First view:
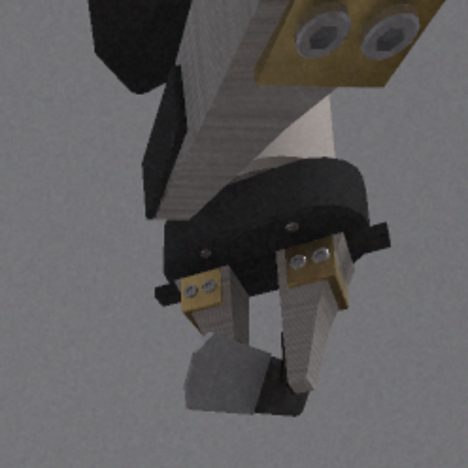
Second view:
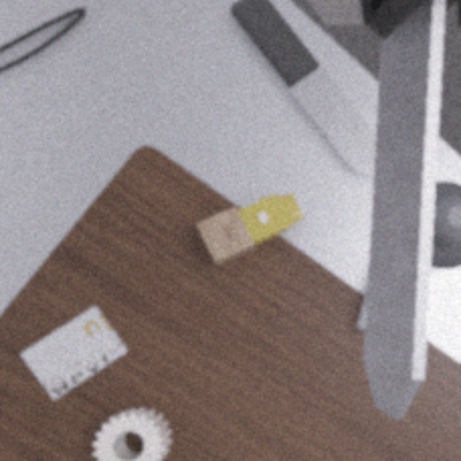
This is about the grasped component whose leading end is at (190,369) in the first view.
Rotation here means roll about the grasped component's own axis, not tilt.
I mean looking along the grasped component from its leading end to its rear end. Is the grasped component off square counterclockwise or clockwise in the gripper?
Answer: clockwise
